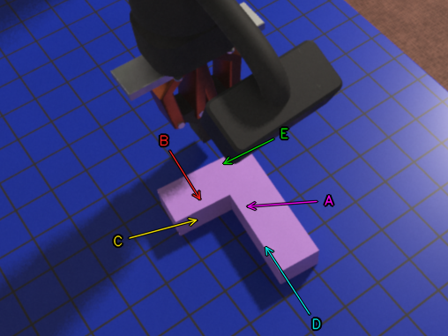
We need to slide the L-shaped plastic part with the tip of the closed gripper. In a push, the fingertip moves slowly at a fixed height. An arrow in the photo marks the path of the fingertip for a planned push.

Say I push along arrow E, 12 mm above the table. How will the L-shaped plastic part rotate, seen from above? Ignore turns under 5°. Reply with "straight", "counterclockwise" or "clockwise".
counterclockwise

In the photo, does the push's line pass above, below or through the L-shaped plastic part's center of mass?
Above it

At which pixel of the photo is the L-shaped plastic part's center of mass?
(242, 208)

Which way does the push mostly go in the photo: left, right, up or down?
left
